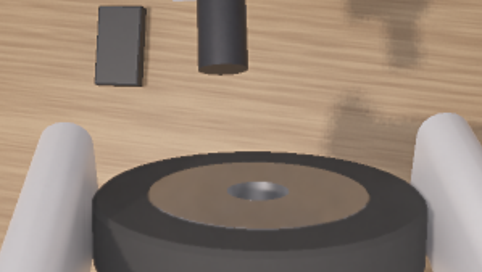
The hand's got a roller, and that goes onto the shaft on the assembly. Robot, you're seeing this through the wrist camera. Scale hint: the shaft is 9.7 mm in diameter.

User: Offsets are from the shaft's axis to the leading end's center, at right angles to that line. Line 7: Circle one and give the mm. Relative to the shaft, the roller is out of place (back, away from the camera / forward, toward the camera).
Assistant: Forward, toward the camera, 13 mm
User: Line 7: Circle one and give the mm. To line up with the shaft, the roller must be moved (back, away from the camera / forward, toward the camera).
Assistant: Back, away from the camera, 13 mm
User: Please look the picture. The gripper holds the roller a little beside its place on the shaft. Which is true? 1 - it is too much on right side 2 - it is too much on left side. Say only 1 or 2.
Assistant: 1
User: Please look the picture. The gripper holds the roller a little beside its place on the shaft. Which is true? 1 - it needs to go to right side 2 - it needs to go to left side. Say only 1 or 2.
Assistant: 2
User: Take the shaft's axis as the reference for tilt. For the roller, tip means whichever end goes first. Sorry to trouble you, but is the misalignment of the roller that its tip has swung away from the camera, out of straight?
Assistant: No
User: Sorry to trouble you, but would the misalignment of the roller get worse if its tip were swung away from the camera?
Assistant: No
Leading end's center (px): (257, 190)
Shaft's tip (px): (223, 69)
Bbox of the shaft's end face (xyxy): [198, 63, 248, 75]
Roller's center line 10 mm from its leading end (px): (257, 246)
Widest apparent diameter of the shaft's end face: 50 px
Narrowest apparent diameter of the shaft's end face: 11 px
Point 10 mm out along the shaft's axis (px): (224, 120)
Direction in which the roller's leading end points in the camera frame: [0.00, -0.99, -0.16]
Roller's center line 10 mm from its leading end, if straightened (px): (260, 251)
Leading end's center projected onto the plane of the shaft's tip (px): (252, 52)
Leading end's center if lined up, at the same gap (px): (226, 195)
